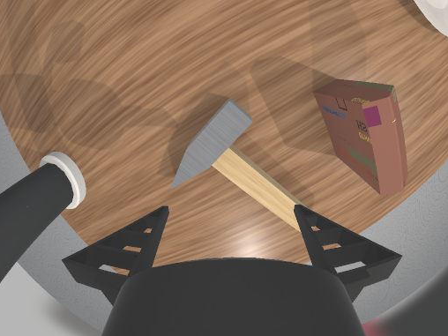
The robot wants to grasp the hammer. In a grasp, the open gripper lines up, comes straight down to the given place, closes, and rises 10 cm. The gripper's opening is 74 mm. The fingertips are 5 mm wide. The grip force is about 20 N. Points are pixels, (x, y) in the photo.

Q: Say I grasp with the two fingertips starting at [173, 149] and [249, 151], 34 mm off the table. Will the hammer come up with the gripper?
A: No
